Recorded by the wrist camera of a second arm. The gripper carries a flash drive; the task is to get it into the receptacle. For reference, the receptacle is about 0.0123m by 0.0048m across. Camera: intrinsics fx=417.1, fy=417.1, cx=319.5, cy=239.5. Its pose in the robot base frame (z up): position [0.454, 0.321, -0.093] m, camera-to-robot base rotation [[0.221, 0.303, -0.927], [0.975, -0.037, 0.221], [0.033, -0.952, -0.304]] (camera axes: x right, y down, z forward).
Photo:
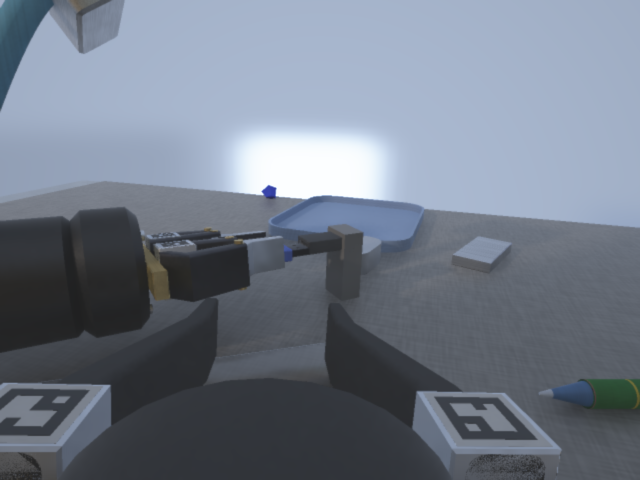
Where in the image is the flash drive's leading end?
[304, 248]
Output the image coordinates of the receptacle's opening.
[303, 245]
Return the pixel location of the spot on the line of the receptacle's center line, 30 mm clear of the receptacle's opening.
[258, 251]
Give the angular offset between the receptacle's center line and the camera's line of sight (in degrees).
65
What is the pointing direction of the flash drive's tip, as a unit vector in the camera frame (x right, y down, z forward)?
[0.88, -0.12, 0.47]
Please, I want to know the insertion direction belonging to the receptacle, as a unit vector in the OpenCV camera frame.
[0.88, -0.12, 0.47]
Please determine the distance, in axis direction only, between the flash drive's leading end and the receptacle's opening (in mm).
2
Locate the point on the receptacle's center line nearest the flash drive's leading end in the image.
[299, 245]
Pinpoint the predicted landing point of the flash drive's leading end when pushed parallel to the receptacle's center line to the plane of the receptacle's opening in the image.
[307, 248]
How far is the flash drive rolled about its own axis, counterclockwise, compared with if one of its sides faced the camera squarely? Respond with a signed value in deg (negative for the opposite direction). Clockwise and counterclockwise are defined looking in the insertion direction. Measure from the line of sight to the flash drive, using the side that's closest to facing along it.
-19
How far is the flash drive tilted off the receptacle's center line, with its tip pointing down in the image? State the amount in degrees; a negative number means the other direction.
0
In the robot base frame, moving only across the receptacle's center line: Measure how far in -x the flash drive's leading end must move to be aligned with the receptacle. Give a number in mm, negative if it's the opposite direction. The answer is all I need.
6
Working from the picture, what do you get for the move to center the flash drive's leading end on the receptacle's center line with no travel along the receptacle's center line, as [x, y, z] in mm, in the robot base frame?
[-6.1, -1.8, 0.2]
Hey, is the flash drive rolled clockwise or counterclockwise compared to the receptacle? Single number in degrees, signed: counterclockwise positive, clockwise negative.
2
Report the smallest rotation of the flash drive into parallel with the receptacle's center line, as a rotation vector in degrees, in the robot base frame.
[0, 0, 0]
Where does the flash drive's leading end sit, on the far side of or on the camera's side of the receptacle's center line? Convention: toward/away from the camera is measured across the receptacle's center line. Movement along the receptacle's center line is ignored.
Camera's side
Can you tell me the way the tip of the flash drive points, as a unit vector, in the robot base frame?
[-0.28, 0.96, 0.00]
